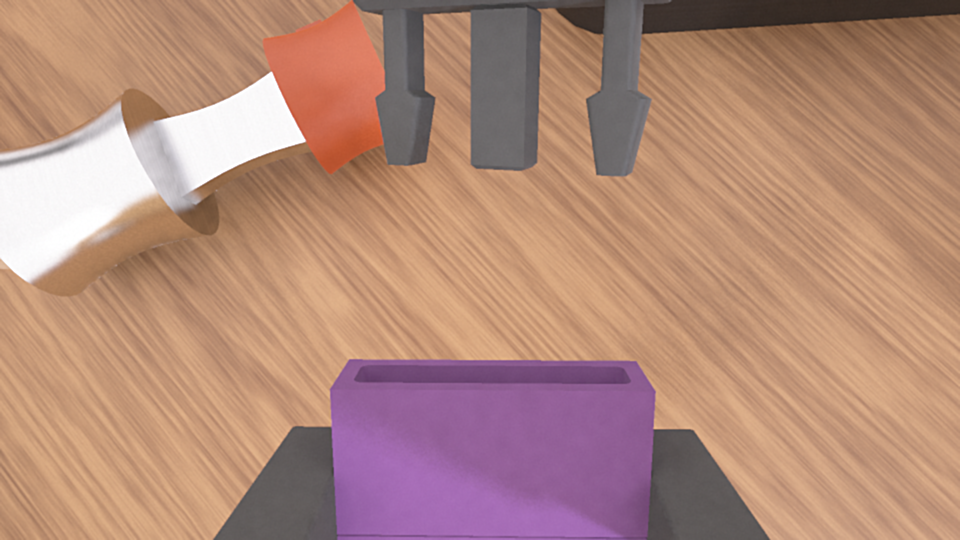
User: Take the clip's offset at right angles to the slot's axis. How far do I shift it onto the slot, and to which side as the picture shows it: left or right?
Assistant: 1.4 mm to the left

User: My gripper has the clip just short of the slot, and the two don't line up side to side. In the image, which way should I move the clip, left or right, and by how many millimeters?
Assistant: Left, 1.4 mm

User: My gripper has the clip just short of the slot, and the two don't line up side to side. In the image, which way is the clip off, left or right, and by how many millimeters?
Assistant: Right, 1.4 mm

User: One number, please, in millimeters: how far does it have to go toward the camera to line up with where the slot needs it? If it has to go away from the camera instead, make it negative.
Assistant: +2.0 mm

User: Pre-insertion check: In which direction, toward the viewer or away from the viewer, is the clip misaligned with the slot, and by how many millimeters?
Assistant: Away from the viewer, 2.0 mm

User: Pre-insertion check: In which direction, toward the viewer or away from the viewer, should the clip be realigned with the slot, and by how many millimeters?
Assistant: Toward the viewer, 2.0 mm

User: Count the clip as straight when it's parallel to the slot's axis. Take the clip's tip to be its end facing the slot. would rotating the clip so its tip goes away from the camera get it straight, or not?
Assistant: no

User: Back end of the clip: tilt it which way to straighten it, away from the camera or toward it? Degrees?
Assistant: Away from the camera, 3.7°

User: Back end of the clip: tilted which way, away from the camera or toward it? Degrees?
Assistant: Toward the camera, 3.7°
